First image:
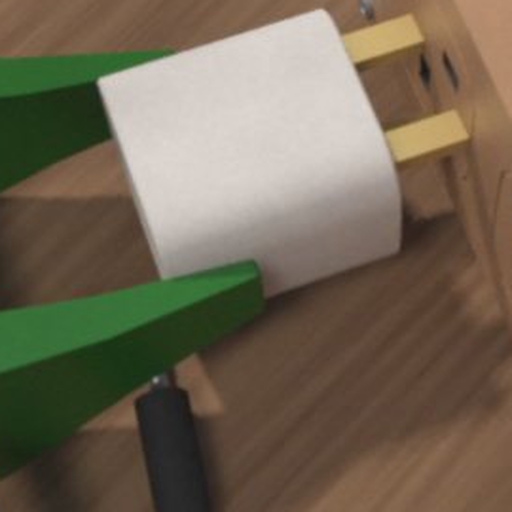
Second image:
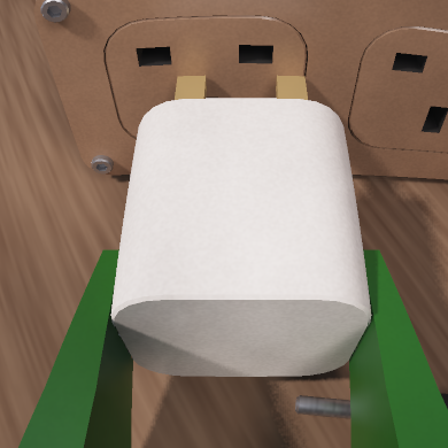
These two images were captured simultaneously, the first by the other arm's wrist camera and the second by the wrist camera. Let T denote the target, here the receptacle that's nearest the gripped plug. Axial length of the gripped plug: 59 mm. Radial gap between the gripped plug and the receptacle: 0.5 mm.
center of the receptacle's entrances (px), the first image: x=426, y=51
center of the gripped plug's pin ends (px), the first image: x=439, y=106
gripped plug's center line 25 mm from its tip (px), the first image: x=315, y=147
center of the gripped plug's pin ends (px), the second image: x=241, y=110
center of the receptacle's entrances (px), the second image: x=206, y=87
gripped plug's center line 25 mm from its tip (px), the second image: x=241, y=190
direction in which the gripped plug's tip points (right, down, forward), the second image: [0.00, -0.90, 0.43]
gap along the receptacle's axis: 0.0 cm
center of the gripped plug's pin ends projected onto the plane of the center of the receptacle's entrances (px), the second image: x=241, y=110
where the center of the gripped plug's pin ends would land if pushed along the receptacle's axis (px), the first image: x=440, y=106

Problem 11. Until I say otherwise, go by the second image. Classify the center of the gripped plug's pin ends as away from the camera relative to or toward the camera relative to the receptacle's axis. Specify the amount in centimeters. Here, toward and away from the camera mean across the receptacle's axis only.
away, 0.7 cm

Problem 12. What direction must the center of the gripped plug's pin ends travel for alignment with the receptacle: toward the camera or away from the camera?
toward

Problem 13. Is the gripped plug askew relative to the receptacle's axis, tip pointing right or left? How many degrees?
0 degrees

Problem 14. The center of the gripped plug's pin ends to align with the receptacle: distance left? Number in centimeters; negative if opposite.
0.8

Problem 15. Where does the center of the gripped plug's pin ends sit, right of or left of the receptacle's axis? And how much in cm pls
right, 0.8 cm

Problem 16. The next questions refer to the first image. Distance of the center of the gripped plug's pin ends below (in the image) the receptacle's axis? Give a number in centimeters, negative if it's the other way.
1.0

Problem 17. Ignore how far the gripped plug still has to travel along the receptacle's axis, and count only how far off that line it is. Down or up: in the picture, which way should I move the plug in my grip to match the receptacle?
up
